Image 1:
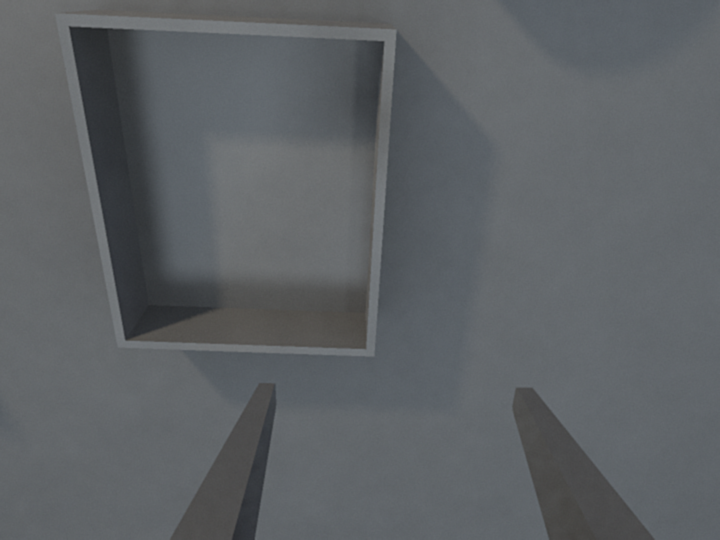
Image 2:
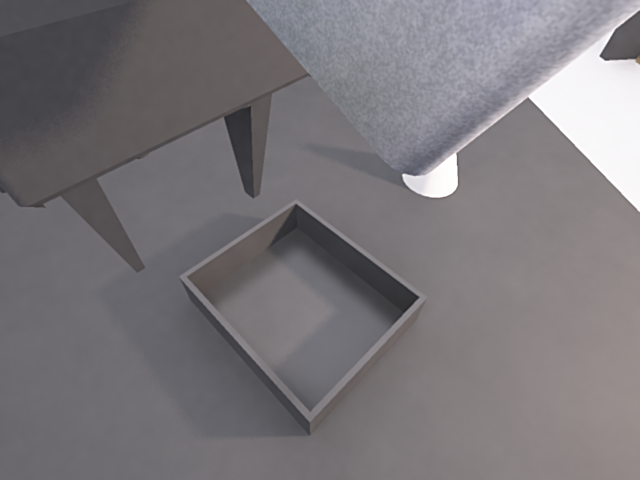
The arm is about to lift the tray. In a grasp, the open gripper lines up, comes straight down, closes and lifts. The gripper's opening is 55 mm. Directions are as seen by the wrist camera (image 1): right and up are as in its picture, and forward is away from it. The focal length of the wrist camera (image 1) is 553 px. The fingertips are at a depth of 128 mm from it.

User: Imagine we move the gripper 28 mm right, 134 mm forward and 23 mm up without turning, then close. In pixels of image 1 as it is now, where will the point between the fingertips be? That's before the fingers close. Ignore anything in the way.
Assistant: (436, 283)

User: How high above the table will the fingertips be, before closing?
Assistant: 20 mm

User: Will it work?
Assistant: No.
